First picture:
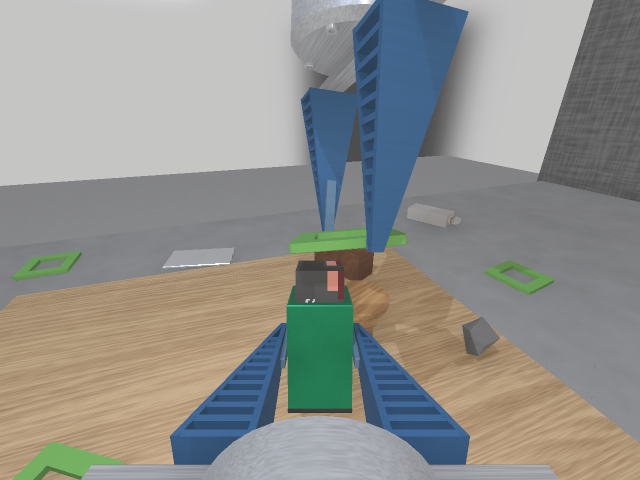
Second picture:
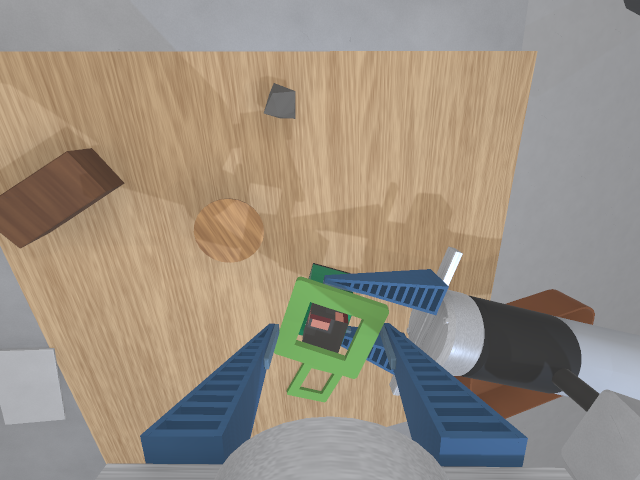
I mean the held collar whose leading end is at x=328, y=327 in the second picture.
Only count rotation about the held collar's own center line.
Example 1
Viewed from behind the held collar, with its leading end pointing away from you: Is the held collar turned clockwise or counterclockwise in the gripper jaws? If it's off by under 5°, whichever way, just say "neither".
clockwise
